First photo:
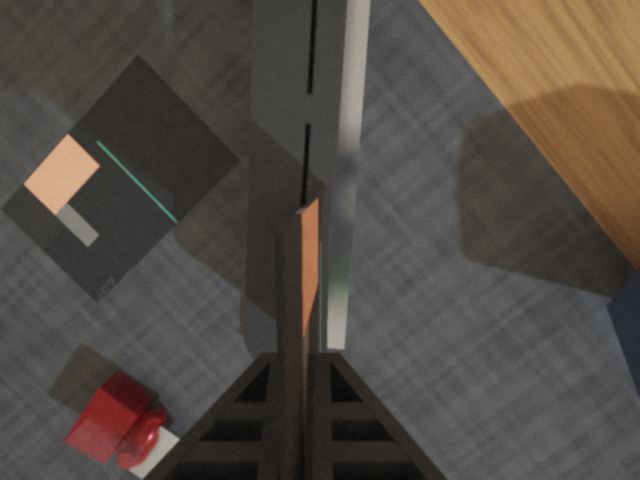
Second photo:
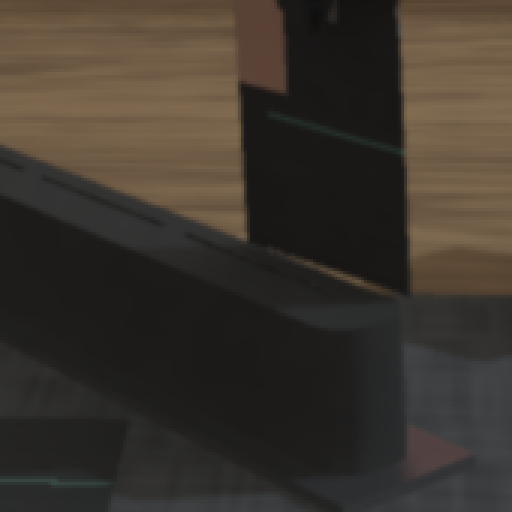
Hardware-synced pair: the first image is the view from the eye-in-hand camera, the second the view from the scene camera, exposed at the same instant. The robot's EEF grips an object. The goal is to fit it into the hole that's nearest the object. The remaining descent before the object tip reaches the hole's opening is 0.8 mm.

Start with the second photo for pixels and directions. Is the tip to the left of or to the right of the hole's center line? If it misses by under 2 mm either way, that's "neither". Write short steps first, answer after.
Tip at (326, 268), hole at (252, 261)
Gap along the axis ≈ 0.8 mm
Pushed straight in, it lands at (326, 271)
Its miss has a component of 73.0 px to the right
Scale that way ≈ 4.13 px/mm
Offset = 73.0 / 4.13 = 17.7 mm
Answer: right
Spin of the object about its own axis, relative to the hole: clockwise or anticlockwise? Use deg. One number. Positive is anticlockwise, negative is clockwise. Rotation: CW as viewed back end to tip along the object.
+3
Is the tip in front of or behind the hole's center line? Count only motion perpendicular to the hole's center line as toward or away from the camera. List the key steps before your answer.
Tip at (326, 268), hole at (252, 261)
Gap along the axis ≈ 0.8 mm
Pushed straight in, it lands at (326, 271)
Its miss has a component of 11.9 px toward the viewer
Scale that way ≈ 1.49 px/mm
Offset = 11.9 / 1.49 = 8.0 mm
Answer: in front
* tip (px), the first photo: (326, 276)
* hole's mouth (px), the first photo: (302, 217)
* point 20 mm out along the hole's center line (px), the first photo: (294, 226)
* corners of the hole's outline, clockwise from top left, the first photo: (305, 126), (309, 127), (300, 301), (295, 301)
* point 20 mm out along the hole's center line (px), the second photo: (248, 183)
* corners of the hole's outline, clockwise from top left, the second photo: (182, 234), (187, 233), (327, 289), (323, 291)
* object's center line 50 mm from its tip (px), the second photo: (316, 70)
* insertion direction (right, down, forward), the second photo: [0.08, 0.98, 0.17]
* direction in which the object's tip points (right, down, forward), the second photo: [0.08, 0.98, 0.17]
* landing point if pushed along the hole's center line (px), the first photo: (326, 275)
